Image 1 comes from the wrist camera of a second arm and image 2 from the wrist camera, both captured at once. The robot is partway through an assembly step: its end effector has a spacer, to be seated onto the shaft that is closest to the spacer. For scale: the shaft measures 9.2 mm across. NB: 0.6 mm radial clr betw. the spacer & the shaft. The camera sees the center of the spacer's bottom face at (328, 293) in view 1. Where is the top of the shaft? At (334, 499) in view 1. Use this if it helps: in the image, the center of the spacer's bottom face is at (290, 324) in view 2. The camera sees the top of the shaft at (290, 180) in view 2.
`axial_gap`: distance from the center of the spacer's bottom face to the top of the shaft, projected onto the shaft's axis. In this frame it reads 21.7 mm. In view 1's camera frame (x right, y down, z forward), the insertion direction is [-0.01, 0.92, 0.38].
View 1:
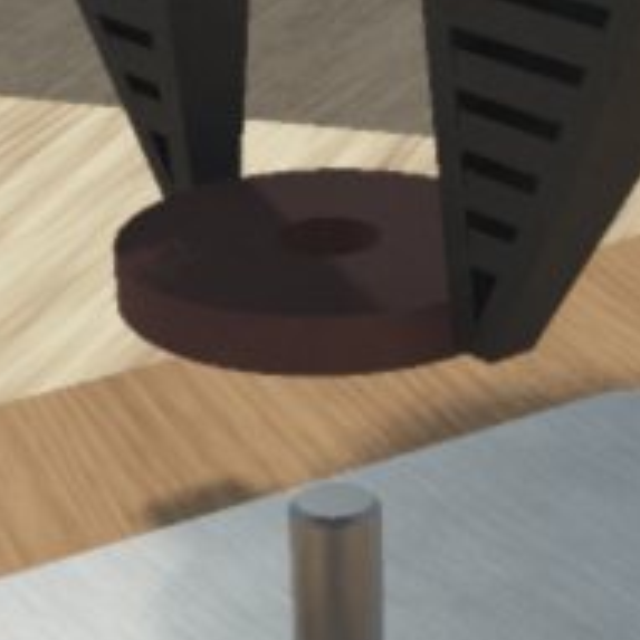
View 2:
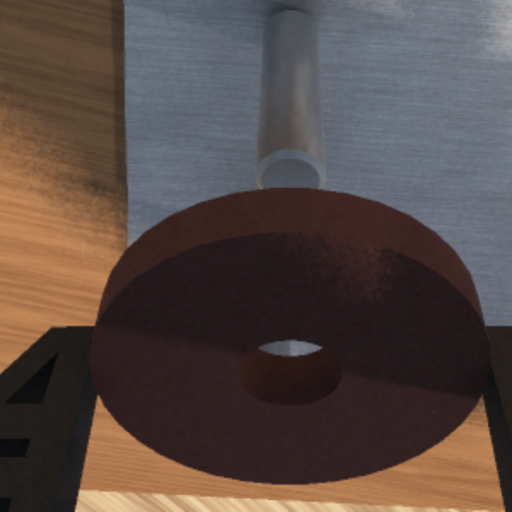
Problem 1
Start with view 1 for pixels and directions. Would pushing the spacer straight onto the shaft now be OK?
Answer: Yes. It's lined up and straight, so guide it straight on.
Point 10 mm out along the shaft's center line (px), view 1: (332, 406)
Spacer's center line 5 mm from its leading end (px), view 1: (327, 244)
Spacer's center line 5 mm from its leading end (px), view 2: (290, 367)
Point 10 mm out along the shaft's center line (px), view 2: (290, 240)
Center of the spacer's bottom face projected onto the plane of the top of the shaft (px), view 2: (290, 180)
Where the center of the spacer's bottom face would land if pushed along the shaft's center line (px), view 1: (334, 499)
